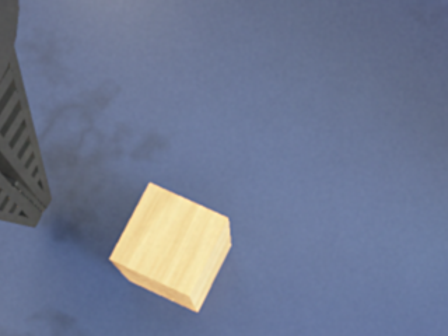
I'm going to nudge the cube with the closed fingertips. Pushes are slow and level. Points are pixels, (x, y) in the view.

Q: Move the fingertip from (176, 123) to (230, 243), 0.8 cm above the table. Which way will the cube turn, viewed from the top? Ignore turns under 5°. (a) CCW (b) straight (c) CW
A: c
